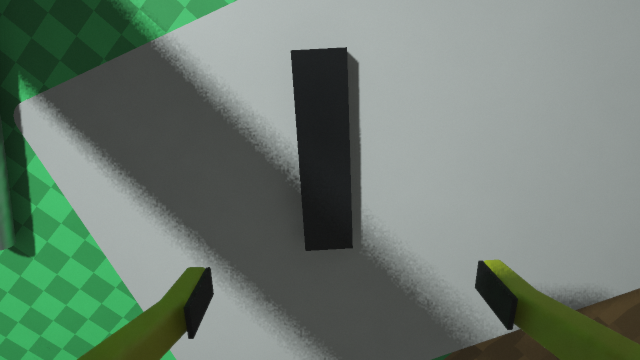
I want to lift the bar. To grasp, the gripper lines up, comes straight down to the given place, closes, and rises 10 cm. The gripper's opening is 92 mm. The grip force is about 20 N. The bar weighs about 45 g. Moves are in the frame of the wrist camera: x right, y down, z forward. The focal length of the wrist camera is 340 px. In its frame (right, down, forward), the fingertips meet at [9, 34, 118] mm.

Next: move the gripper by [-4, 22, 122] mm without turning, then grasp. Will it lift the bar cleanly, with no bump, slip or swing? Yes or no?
No

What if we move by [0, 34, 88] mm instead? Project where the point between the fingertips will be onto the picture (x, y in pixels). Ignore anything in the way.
[333, 291]

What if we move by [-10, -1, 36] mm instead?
[317, 251]

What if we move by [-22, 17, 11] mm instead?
[286, 313]

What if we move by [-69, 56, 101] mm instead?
[227, 318]
